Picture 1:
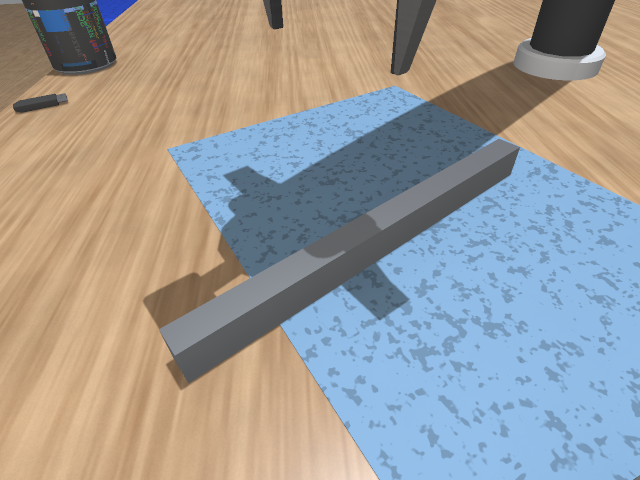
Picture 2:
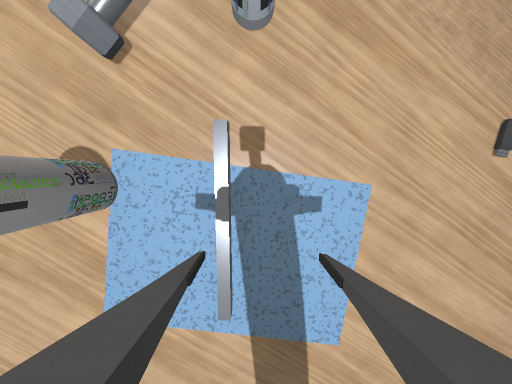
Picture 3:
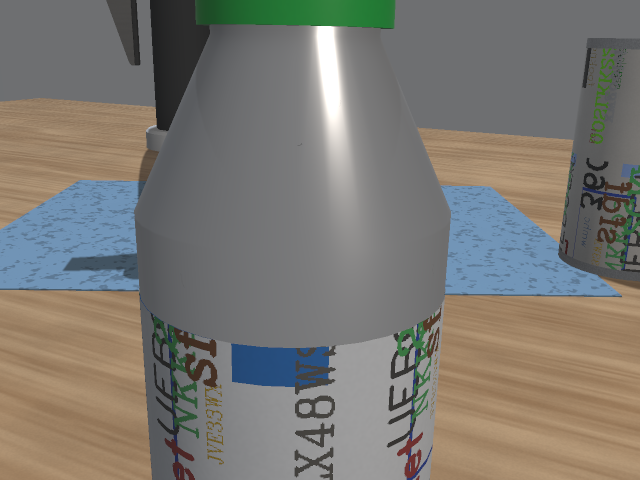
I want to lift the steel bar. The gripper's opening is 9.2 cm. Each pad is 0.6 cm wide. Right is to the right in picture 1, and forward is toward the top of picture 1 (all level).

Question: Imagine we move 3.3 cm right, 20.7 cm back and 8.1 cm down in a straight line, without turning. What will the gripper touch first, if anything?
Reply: The can
